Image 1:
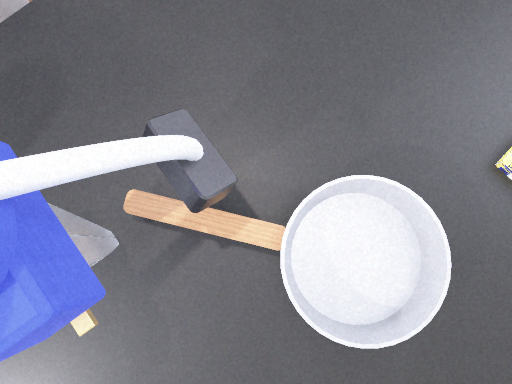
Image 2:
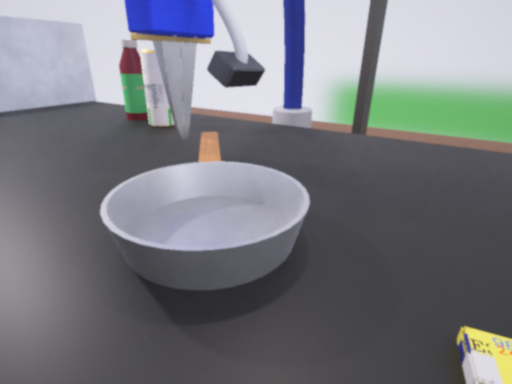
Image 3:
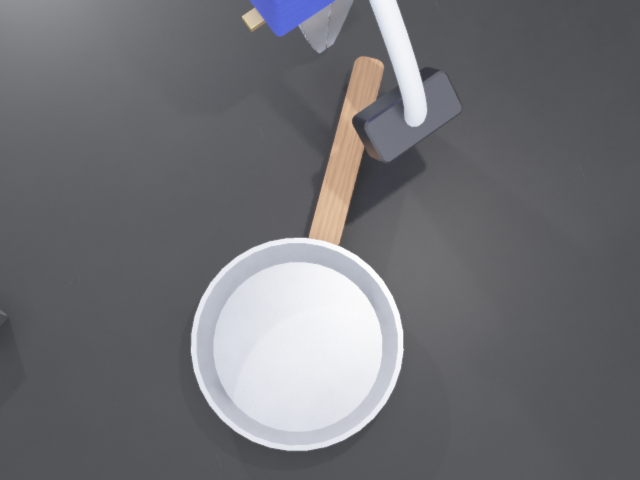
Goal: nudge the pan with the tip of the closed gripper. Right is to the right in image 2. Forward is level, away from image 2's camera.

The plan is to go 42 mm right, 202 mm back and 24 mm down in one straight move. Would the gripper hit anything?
Yes.
